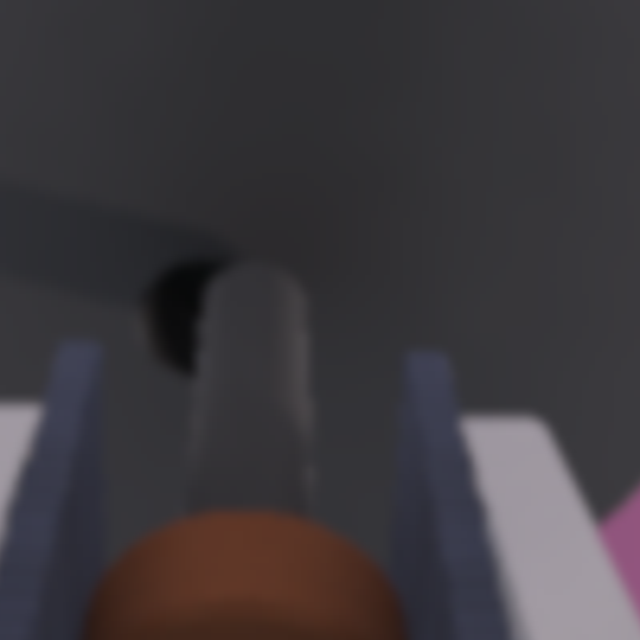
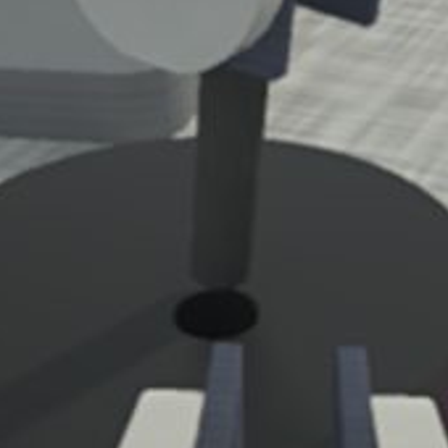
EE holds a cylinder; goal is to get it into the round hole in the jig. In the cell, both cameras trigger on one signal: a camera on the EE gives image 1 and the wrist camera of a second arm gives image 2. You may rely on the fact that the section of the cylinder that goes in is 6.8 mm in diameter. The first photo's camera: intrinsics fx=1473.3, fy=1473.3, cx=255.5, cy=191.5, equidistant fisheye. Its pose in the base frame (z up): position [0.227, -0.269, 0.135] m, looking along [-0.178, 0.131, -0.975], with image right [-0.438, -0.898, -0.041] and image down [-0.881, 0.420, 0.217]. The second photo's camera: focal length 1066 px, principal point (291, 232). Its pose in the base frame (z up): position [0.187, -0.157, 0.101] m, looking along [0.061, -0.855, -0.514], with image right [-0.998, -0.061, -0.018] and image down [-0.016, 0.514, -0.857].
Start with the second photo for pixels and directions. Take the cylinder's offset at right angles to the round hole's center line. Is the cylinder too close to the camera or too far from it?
Too far
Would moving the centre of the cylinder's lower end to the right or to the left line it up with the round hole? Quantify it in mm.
0.6 mm left
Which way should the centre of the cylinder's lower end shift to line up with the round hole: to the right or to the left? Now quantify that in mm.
0.6 mm left
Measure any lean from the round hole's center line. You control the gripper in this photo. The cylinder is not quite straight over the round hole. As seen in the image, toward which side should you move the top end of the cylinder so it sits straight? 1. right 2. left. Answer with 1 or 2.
2
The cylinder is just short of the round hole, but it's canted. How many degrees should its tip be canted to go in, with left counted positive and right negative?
-6°
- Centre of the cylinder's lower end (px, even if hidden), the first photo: (254, 304)
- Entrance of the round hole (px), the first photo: (202, 321)
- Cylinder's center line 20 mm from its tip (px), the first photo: (250, 445)
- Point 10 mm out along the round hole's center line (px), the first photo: (191, 368)
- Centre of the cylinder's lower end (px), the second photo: (219, 274)
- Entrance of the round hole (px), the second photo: (216, 313)
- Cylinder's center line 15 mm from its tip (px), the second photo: (228, 153)
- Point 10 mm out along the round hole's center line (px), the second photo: (211, 232)
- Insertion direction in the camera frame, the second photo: [0.02, 0.86, 0.51]
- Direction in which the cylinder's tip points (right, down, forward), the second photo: [-0.10, 0.84, 0.54]
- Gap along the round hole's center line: 2.1 mm
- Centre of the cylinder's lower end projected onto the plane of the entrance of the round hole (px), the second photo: (220, 290)
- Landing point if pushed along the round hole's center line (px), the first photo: (255, 296)
